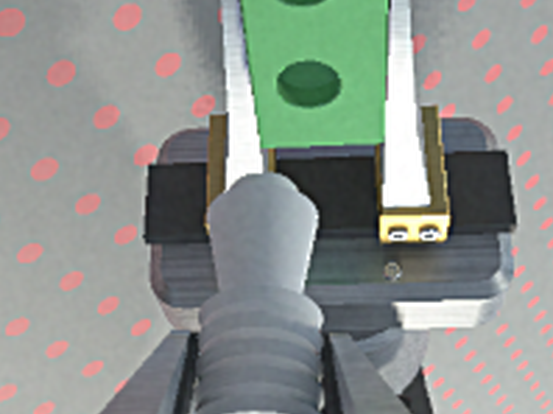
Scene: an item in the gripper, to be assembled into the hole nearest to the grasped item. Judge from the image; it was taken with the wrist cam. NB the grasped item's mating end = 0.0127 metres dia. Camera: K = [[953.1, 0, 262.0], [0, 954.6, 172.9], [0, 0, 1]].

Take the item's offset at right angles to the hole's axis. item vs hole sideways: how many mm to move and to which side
8.4 mm, right
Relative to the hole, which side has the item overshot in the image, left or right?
Left
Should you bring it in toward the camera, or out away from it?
Out away from it
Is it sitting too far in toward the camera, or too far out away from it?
Too far in toward the camera
